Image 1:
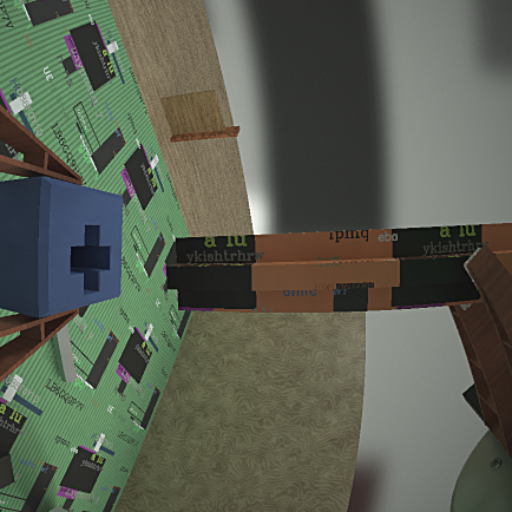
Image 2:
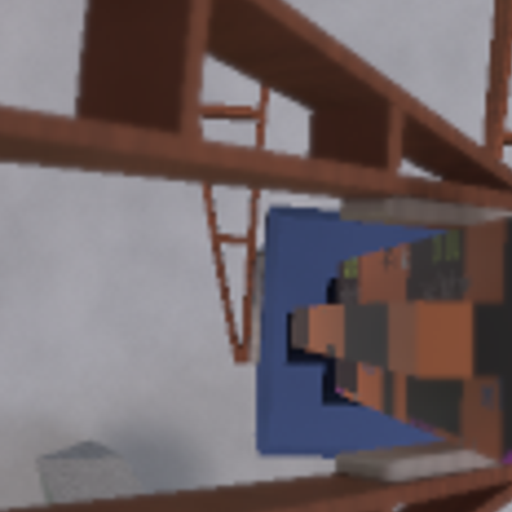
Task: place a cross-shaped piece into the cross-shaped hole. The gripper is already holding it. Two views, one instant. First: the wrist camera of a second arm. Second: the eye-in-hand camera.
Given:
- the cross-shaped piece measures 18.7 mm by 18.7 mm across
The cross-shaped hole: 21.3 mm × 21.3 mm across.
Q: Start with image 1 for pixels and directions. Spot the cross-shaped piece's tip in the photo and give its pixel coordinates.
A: (180, 273)
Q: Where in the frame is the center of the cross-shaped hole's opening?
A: (92, 259)
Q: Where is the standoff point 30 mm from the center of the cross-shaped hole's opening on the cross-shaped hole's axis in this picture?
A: (183, 264)
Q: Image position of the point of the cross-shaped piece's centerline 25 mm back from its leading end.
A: (276, 272)
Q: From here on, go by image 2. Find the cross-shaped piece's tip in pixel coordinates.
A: (355, 327)
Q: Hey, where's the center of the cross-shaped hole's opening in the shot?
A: (348, 341)
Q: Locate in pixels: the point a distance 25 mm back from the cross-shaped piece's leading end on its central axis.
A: (384, 329)
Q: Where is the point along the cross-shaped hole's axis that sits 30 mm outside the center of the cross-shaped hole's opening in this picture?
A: (366, 349)
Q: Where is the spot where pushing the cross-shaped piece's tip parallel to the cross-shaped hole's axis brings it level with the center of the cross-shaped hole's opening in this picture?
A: (338, 322)
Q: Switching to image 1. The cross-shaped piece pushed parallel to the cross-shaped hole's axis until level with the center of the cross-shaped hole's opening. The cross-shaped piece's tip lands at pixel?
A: (86, 266)
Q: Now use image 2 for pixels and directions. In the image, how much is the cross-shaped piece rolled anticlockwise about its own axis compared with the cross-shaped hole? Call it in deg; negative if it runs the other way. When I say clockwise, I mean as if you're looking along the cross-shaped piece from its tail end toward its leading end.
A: 2
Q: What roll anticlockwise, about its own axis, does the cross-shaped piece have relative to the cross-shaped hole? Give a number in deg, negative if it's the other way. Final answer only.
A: 2
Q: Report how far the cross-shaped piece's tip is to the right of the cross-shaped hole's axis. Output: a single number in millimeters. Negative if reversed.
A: -1.8
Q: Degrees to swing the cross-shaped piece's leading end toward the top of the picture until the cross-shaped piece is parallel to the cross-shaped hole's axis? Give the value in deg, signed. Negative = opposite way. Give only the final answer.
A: 1
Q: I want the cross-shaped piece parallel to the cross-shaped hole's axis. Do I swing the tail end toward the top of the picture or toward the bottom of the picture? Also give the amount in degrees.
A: 1 degree down
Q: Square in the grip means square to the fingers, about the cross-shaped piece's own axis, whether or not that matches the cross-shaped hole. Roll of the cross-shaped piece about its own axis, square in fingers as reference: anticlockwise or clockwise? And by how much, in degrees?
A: 0 degrees
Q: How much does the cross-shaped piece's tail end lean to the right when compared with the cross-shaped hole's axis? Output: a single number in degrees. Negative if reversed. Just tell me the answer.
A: 3
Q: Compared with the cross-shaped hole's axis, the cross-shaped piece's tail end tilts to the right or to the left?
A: right
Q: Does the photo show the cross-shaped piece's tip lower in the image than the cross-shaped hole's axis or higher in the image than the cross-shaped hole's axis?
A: higher
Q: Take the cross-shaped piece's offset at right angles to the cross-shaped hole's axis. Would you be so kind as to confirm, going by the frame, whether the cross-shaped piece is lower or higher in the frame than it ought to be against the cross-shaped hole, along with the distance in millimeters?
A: Higher, 3.2 mm
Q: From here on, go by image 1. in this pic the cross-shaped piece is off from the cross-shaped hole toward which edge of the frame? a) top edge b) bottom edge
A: b
